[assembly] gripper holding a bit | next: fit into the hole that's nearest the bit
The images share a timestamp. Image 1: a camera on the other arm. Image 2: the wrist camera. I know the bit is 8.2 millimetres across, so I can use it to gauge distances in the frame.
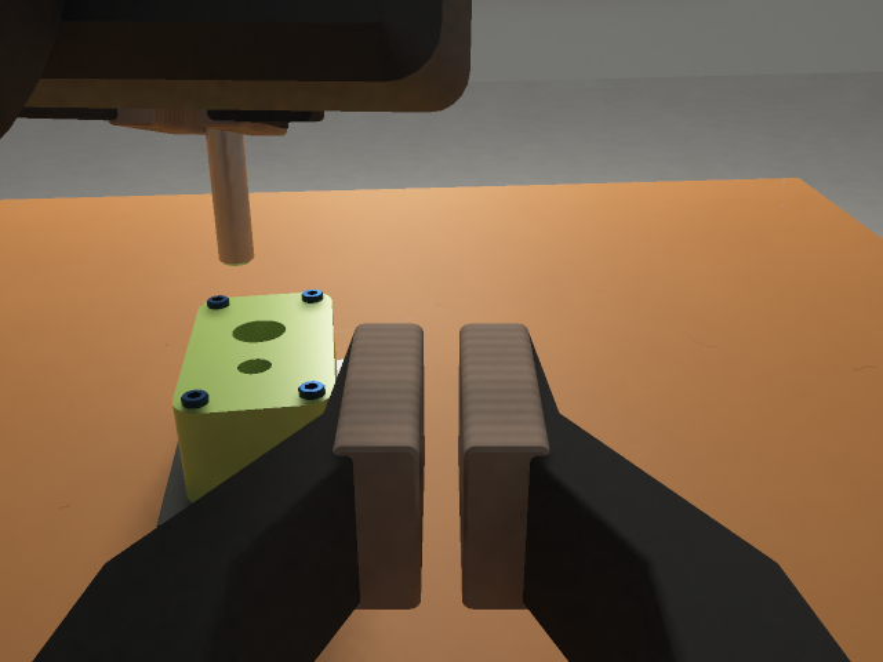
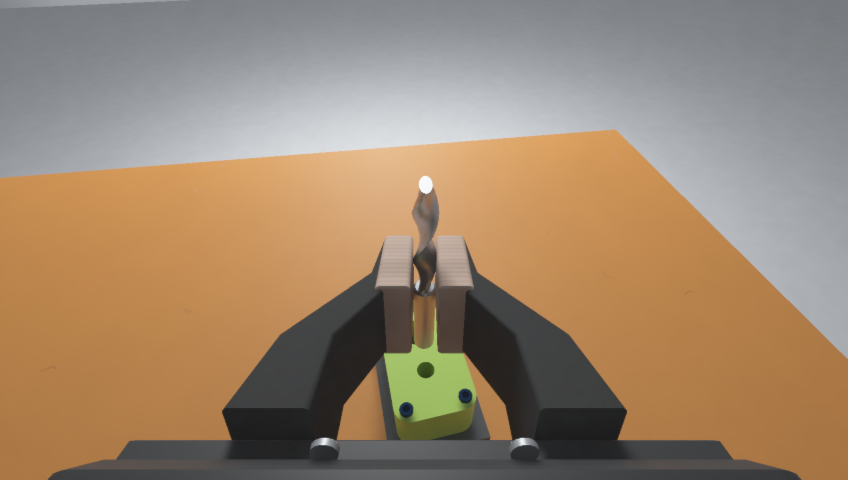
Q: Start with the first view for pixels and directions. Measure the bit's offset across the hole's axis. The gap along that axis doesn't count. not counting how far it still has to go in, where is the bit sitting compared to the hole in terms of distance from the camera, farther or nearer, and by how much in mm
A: nearer, 2.0 mm
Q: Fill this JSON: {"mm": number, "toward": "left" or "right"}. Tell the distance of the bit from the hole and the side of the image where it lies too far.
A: {"mm": 1.2, "toward": "left"}
